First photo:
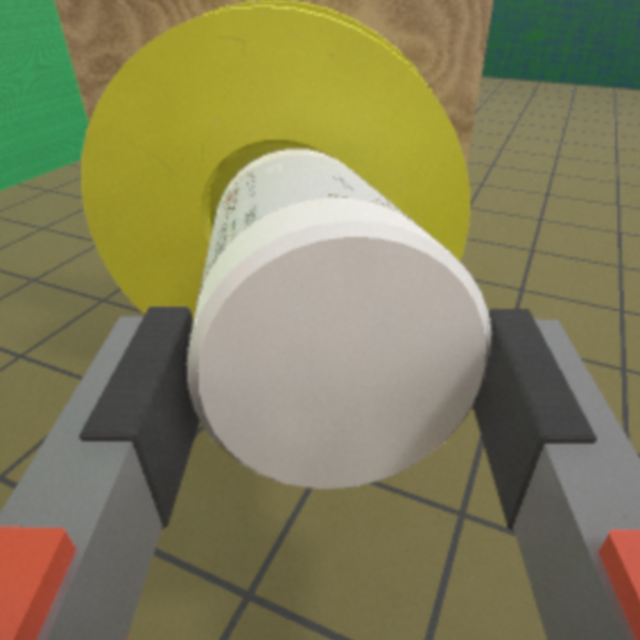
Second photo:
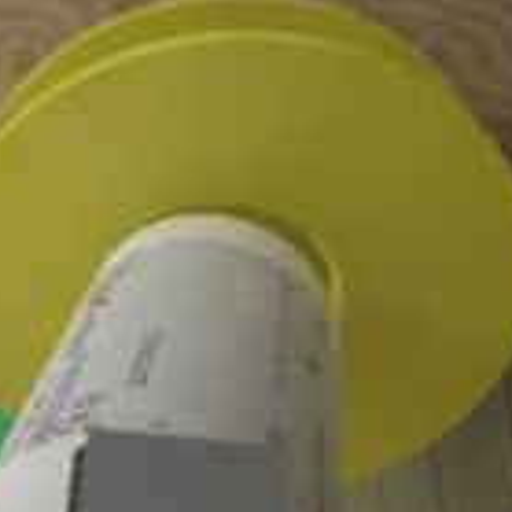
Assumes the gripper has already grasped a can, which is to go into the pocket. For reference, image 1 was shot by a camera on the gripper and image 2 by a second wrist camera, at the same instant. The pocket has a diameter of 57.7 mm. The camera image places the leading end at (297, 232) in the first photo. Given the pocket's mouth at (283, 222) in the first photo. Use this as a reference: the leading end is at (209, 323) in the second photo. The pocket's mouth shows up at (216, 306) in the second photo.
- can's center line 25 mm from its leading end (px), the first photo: (305, 253)
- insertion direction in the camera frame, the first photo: [0.00, -0.60, 0.80]
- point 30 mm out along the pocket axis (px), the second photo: (222, 394)
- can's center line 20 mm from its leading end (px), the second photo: (197, 371)
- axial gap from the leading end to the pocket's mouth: 0.0143 m
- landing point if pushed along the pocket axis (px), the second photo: (207, 284)
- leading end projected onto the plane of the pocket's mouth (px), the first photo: (300, 215)
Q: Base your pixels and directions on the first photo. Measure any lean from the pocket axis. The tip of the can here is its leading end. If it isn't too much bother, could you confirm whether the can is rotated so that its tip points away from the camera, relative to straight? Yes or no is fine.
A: Yes
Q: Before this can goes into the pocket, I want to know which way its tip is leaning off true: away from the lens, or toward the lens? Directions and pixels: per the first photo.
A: Away from the lens
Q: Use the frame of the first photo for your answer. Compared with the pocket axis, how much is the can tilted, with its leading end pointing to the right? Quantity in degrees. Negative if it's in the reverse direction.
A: -7
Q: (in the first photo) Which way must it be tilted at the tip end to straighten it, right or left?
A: right
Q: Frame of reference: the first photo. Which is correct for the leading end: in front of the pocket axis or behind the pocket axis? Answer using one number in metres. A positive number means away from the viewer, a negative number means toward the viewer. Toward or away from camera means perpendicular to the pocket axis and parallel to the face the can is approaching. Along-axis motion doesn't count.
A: -0.0044
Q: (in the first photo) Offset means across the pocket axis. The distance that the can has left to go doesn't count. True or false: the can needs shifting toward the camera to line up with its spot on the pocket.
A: False
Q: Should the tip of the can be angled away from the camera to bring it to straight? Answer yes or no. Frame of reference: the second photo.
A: no
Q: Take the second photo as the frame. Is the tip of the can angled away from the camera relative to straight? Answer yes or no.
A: yes
